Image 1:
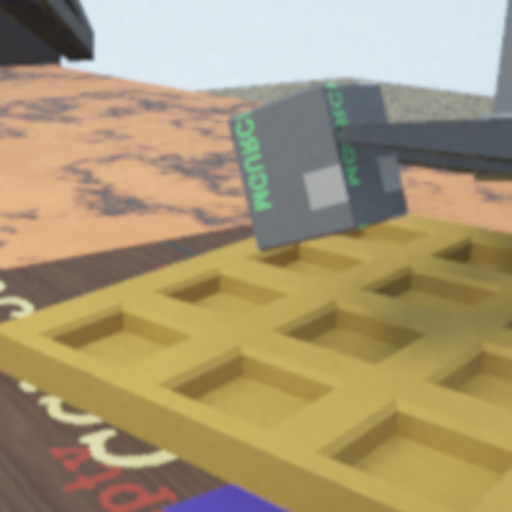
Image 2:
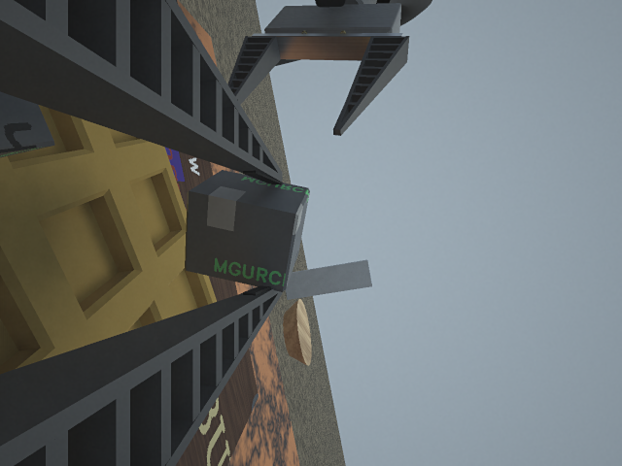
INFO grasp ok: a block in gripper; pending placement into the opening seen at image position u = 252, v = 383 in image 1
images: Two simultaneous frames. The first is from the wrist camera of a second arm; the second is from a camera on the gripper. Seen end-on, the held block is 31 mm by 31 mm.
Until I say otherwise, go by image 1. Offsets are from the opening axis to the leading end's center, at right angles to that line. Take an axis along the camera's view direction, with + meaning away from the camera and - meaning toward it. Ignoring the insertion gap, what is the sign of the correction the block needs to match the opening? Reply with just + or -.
-
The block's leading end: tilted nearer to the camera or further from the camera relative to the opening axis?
nearer
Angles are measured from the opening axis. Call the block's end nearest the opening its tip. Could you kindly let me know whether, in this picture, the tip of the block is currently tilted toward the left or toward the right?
The tip is tilted toward the right.
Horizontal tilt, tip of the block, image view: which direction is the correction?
Left
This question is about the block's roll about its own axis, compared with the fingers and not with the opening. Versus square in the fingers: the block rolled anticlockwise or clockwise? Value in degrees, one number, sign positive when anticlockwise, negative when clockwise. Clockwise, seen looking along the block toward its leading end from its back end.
+24
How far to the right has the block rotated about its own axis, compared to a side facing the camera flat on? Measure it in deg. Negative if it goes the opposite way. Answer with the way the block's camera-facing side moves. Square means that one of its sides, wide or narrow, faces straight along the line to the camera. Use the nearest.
-31
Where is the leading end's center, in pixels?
(334, 234)
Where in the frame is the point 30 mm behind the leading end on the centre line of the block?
(309, 128)
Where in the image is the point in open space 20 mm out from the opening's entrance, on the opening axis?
(255, 313)
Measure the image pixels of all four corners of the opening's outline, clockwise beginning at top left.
(166, 384), (242, 348), (337, 381), (264, 425)
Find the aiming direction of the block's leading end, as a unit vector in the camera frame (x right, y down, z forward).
[0.24, 0.97, 0.05]
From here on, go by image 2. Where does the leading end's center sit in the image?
(202, 216)
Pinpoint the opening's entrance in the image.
(162, 209)
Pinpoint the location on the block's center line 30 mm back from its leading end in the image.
(277, 233)
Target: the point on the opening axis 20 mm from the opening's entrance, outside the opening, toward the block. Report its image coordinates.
(200, 201)
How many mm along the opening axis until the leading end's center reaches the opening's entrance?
34.0 mm
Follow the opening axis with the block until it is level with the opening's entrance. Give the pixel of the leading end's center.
(123, 232)
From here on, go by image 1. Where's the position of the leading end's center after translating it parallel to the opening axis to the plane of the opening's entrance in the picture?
(326, 345)
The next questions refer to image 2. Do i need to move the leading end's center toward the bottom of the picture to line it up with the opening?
no
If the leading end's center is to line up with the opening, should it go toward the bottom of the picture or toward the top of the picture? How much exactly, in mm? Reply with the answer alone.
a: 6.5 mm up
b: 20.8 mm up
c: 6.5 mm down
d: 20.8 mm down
a
